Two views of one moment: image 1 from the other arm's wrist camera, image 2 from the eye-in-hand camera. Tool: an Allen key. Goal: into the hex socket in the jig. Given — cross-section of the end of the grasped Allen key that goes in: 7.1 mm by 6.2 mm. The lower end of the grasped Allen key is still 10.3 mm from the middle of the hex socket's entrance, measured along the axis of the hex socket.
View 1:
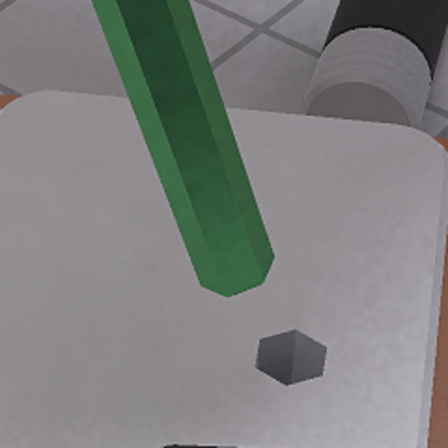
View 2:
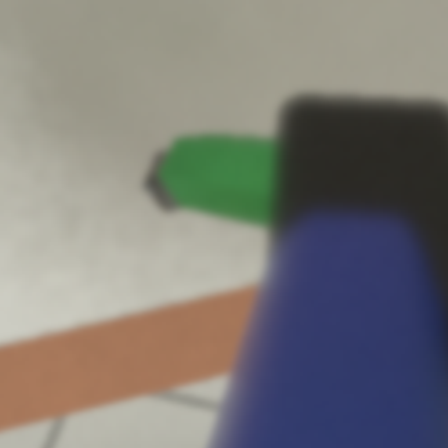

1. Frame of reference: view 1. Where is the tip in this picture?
(239, 275)
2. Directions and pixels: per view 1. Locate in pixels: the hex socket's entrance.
(291, 357)
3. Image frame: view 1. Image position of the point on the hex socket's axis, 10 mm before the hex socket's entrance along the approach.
(298, 281)
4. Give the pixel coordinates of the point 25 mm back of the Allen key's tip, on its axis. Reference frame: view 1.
(150, 27)
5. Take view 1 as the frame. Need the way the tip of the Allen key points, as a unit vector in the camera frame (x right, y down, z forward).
[0.34, 0.68, 0.65]
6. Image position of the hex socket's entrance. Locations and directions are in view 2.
(180, 178)
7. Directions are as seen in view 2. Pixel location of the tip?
(196, 170)
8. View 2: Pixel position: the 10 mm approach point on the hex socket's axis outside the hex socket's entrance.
(207, 222)
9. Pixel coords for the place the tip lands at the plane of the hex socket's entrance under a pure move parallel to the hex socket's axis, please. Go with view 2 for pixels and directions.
(168, 127)
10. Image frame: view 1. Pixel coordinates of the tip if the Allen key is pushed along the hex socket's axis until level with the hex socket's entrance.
(235, 353)
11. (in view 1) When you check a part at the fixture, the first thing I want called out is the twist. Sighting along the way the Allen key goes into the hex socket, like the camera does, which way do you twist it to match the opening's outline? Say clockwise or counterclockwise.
counterclockwise
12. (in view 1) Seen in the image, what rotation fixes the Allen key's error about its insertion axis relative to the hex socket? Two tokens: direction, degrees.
anticlockwise 8
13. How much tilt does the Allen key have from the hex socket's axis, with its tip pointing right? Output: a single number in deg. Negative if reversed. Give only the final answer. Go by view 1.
19
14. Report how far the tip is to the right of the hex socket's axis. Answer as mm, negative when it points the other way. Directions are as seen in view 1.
-5.4
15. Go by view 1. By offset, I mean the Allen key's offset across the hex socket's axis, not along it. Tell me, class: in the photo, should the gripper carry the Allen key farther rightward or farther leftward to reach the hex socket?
It should carry it farther rightward.
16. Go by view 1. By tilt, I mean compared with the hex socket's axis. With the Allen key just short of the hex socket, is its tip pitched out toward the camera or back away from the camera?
Out toward the camera
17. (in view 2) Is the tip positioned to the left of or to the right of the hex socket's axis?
left
